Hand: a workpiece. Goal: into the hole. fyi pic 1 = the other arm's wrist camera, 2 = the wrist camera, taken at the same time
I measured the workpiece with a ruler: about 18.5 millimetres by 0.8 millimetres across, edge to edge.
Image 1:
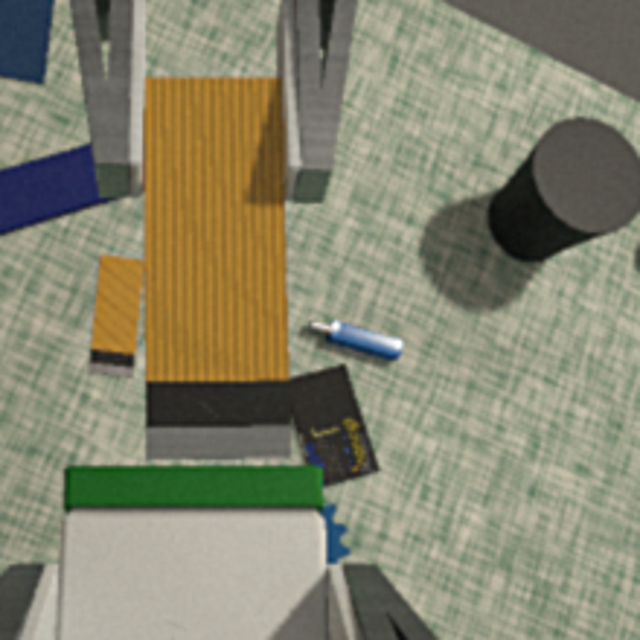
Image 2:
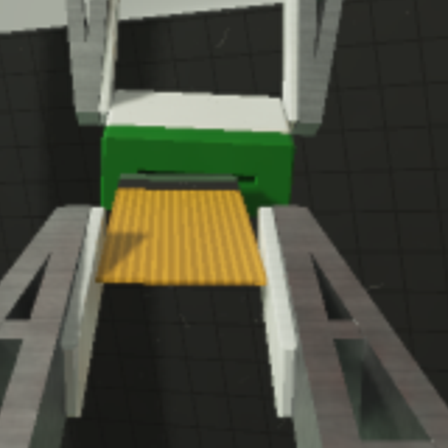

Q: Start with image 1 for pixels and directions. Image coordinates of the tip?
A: [218, 458]
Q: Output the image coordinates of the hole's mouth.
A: [193, 479]
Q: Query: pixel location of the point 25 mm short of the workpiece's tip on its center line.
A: [215, 267]
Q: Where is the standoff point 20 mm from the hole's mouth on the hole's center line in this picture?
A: [194, 336]
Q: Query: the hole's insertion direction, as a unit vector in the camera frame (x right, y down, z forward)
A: [0.00, 0.94, -0.34]
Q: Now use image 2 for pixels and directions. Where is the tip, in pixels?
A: [178, 177]
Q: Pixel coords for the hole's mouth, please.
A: [197, 178]
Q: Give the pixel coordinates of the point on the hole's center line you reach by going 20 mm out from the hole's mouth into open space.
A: [197, 236]
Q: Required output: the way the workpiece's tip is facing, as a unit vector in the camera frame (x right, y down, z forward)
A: [-0.03, -0.10, 0.99]
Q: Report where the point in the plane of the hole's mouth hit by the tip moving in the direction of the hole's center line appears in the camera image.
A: [178, 170]
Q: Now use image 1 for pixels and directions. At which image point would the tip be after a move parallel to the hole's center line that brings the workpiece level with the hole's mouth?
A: [218, 477]
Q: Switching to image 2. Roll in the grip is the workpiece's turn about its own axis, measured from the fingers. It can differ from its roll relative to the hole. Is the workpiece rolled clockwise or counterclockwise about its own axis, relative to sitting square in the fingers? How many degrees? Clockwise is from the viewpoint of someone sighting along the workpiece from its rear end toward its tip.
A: clockwise, 1°
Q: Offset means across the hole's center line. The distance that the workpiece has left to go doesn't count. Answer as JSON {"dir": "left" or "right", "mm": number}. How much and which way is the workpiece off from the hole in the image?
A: {"dir": "left", "mm": 3.1}
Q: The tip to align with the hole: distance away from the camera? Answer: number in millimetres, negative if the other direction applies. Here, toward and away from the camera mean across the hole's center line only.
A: 1.3
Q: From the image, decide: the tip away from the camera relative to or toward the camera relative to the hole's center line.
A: toward
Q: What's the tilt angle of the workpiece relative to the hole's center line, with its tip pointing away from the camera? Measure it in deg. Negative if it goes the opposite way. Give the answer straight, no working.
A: 12
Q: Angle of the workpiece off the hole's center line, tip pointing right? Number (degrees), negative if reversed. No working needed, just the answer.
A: -1
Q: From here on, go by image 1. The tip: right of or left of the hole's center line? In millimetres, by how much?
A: right, 3.1 mm
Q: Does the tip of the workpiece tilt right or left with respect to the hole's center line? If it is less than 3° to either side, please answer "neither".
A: neither
